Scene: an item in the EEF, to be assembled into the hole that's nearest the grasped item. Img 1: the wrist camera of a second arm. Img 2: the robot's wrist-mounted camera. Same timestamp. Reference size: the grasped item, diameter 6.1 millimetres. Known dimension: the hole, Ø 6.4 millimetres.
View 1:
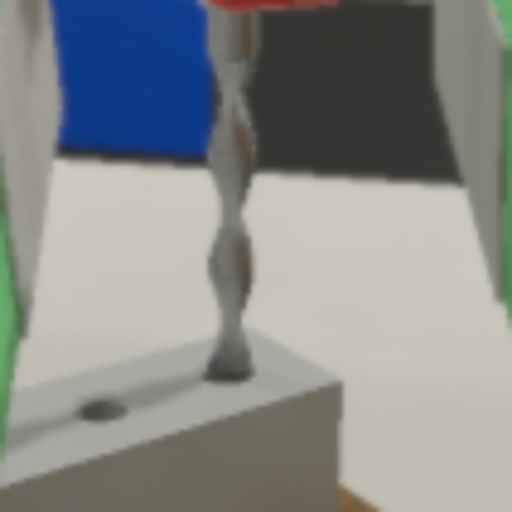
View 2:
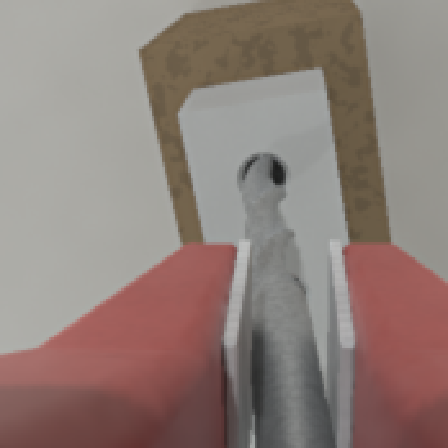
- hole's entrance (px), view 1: [225, 371]
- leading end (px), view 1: [229, 367]
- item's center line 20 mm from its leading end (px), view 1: [231, 226]
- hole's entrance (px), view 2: [264, 179]
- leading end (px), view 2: [262, 174]
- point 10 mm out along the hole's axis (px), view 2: [261, 198]
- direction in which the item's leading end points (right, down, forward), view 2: [-0.07, -0.43, 0.90]
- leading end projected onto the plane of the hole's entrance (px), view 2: [262, 173]
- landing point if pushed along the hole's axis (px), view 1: [229, 369]

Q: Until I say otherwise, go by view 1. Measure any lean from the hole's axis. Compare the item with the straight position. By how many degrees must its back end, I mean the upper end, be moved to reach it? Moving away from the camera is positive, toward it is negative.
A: +5°

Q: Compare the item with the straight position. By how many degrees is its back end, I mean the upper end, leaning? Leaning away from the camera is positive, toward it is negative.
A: -5°

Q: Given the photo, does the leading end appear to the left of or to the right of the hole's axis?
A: right

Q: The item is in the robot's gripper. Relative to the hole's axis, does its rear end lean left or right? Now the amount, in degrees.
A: 1 degree left

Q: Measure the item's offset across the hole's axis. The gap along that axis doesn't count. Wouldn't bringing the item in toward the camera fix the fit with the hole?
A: Yes

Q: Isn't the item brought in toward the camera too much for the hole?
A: No

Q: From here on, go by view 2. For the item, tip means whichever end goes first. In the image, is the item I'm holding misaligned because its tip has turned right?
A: No

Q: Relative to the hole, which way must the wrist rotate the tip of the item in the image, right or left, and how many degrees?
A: Right, 4 degrees
